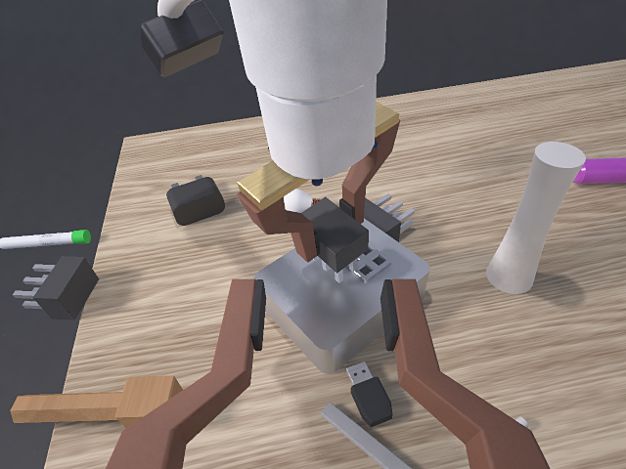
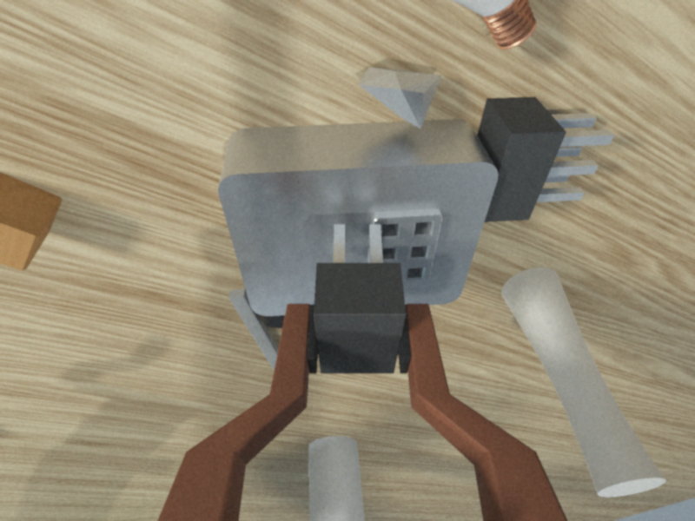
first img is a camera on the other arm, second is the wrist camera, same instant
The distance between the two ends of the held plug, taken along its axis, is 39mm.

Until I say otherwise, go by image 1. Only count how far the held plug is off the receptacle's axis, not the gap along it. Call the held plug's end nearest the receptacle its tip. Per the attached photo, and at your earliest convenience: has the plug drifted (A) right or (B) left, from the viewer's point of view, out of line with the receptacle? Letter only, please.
B
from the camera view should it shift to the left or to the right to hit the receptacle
to the right
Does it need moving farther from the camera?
Yes.
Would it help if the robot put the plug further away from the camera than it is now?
Yes
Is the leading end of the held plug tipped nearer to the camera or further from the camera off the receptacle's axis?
further
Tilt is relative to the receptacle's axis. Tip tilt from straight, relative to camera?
6° away from the camera.
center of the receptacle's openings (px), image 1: [359, 254]
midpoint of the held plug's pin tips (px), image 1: [333, 263]
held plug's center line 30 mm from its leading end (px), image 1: [331, 233]
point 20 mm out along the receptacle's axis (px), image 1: [359, 233]
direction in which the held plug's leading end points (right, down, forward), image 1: [0.09, 0.63, 0.77]
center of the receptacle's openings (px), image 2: [403, 254]
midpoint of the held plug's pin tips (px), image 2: [356, 251]
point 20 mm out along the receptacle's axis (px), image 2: [413, 295]
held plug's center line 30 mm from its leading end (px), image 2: [357, 322]
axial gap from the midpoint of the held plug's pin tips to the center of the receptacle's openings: 1.6 mm
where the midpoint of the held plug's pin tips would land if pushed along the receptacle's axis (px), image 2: [356, 248]
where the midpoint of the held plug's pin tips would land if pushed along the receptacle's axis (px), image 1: [333, 264]
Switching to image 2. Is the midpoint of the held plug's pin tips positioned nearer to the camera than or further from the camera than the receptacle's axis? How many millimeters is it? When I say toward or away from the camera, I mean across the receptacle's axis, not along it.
nearer, 8.0 mm
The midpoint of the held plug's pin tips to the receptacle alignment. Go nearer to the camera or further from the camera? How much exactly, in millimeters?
further, 8.0 mm
